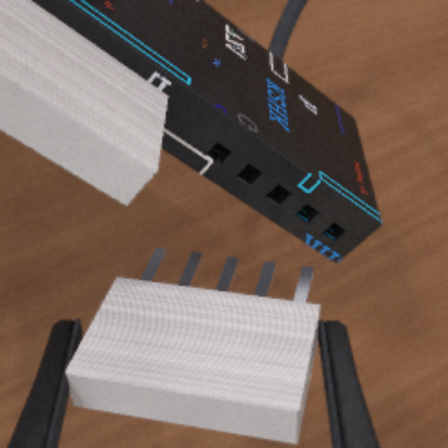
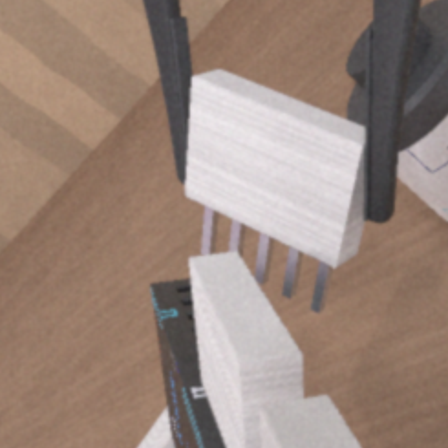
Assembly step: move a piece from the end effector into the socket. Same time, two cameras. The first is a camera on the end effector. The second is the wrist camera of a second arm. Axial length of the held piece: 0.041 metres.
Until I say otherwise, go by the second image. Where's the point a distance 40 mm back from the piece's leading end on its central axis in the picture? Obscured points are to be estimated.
(285, 109)

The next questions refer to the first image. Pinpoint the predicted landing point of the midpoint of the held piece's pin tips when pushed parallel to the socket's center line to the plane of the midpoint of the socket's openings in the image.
(233, 244)

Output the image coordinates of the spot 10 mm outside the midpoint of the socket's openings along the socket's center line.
(281, 225)

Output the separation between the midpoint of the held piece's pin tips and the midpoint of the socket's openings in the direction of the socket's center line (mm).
5.9 mm

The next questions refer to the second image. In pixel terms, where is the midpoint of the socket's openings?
(196, 314)

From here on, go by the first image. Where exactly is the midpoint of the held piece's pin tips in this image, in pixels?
(233, 261)

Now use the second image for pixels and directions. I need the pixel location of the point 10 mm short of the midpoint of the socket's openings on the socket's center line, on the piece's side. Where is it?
(192, 274)

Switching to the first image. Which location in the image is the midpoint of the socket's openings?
(279, 196)

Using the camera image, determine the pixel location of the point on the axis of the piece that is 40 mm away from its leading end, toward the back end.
(181, 404)

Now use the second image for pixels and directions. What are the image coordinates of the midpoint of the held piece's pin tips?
(261, 281)

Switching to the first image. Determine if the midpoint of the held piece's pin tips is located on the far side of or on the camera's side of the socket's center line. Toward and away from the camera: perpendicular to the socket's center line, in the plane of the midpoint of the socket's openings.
Far side

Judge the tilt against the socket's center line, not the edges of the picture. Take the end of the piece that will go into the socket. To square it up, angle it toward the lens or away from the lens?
Toward the lens

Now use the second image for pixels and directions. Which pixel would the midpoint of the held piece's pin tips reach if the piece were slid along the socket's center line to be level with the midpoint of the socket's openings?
(262, 304)

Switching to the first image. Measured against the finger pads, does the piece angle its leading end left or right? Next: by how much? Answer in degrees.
Right, 13°

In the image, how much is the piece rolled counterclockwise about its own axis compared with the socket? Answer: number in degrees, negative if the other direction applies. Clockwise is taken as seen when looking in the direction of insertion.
40

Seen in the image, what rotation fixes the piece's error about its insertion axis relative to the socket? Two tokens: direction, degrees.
clockwise 40

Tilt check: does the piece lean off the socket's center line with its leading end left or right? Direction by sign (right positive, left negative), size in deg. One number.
13

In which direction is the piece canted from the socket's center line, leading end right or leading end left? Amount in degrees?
Right, 13°
